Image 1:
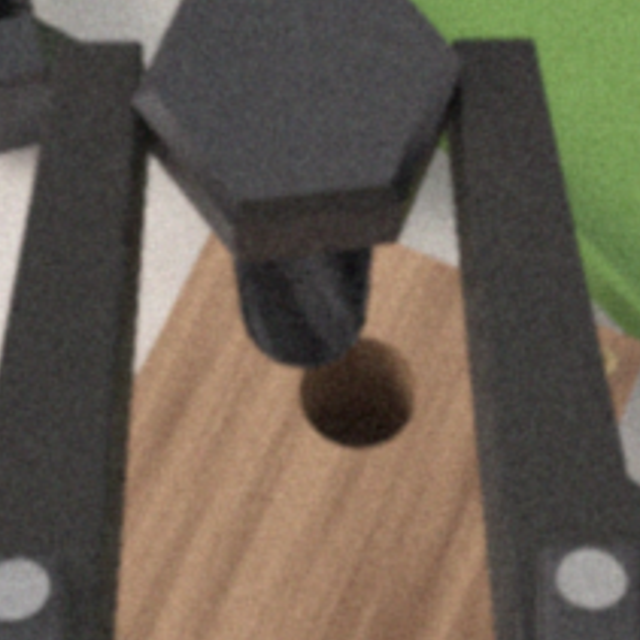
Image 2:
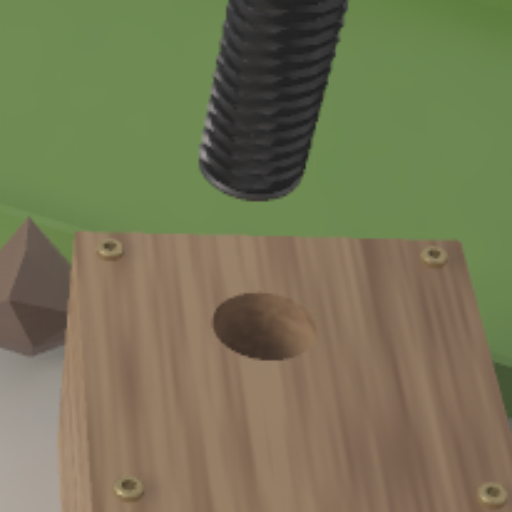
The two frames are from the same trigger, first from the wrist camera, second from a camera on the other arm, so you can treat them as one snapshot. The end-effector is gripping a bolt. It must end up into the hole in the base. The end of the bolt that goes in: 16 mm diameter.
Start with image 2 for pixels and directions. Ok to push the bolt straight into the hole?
No. Tilt the bolt's tail end 3.0 deg left and 4.3 deg away from the camera, pivoting on its tip. Move the bolt 0.006 m right and 0.004 m away from the camera. Then push it straight in.

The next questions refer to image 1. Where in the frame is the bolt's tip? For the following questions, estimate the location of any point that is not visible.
[304, 310]

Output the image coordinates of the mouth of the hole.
[358, 391]

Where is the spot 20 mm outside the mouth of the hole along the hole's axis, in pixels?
[361, 343]

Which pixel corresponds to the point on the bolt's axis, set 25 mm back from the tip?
[302, 249]

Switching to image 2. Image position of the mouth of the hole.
[264, 326]

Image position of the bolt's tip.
[250, 167]

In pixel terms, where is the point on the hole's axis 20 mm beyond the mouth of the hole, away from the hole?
[283, 221]

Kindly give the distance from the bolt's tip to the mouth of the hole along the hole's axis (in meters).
0.031

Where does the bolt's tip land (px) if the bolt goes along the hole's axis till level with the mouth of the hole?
[222, 336]

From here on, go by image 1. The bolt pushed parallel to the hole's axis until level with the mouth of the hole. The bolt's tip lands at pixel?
[305, 389]
